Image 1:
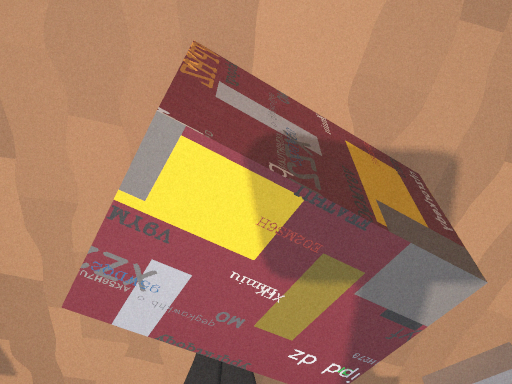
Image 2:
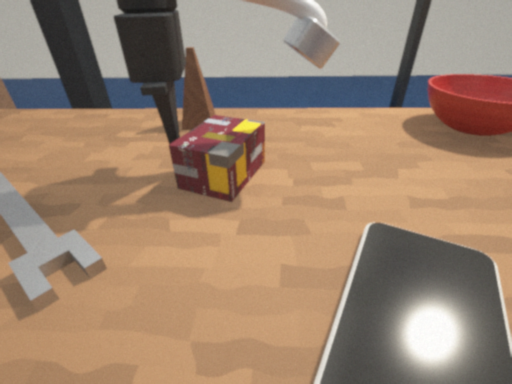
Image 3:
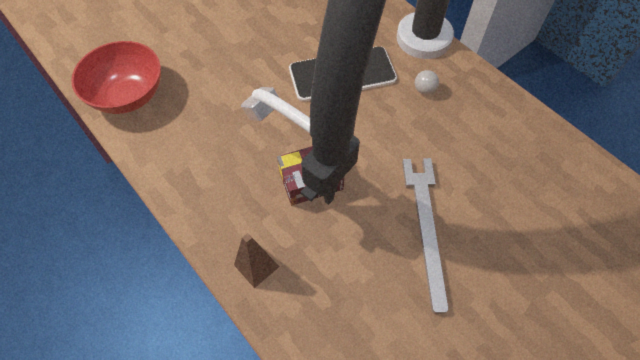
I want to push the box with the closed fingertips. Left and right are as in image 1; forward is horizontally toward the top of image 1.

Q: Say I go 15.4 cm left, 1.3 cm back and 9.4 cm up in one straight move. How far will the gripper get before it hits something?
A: All the way
